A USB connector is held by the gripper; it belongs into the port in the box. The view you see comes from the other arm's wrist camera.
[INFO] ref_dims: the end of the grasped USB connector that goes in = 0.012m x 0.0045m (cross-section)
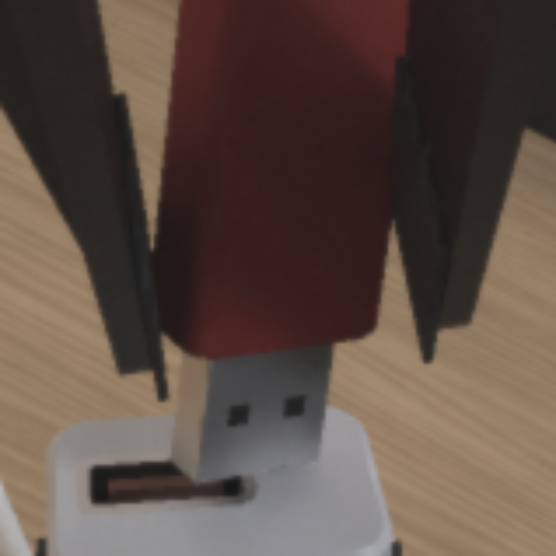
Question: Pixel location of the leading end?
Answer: (244, 461)
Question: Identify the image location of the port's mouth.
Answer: (166, 480)
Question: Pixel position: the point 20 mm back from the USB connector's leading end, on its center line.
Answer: (273, 235)
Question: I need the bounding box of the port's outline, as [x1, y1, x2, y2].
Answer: [88, 456, 245, 506]
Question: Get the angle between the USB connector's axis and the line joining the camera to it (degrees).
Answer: 63
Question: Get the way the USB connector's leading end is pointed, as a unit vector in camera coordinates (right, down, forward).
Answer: [-0.12, 0.96, 0.26]
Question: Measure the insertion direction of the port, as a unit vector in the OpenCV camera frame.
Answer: [-0.01, 0.90, 0.44]
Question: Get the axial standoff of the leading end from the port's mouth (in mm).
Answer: 2.2
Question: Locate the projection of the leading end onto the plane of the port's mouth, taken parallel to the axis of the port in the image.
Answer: (244, 483)
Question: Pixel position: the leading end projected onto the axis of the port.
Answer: (165, 459)
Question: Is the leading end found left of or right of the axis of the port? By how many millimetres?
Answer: 6.6 mm right
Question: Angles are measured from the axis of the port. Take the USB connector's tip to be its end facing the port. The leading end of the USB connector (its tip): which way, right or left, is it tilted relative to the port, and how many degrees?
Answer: Left, 7°
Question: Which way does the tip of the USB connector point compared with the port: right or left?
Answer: Left
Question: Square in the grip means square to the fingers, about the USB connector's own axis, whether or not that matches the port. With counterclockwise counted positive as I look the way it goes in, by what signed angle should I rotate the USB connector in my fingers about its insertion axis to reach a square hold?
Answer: -25°
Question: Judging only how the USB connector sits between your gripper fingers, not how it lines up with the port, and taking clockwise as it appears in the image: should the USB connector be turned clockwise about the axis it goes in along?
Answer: Yes
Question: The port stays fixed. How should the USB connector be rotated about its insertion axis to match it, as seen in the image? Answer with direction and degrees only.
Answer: clockwise 23 degrees
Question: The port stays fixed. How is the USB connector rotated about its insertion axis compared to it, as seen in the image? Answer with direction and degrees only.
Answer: counterclockwise 23 degrees
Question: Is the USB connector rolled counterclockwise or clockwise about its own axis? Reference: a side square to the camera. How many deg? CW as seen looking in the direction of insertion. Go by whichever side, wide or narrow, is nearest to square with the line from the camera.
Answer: 33 degrees counterclockwise
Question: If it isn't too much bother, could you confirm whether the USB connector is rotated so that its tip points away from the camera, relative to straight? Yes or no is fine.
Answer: No
